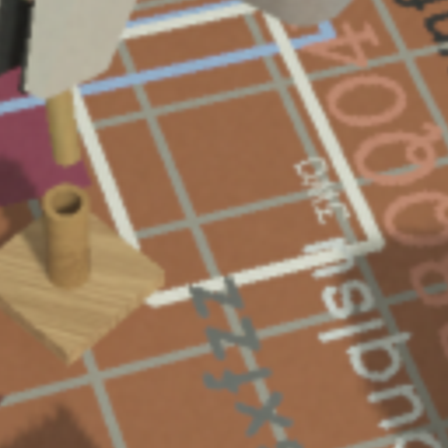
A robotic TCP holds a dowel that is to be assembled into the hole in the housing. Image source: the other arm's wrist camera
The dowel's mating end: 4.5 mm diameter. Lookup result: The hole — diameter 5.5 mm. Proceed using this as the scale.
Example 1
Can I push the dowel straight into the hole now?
Not yet. Swing the dowel's back end 4 deg right and 4 deg toward the camera, pivoting on its leading end. Shift the dowel 1.9 mm away from the camera. Then push it straight in.
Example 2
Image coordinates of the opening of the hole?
(66, 202)
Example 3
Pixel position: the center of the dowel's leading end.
(67, 155)
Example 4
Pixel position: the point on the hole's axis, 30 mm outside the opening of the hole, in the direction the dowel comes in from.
(63, 90)
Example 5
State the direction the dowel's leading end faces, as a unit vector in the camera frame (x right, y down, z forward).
[0.00, 0.60, 0.80]
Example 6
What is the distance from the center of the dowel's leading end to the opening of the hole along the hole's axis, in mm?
15.7 mm
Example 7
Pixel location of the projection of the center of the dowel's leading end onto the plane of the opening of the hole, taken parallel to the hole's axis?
(68, 211)
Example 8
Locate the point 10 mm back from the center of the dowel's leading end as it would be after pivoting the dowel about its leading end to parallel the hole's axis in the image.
(66, 117)
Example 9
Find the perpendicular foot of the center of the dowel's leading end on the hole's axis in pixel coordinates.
(65, 146)
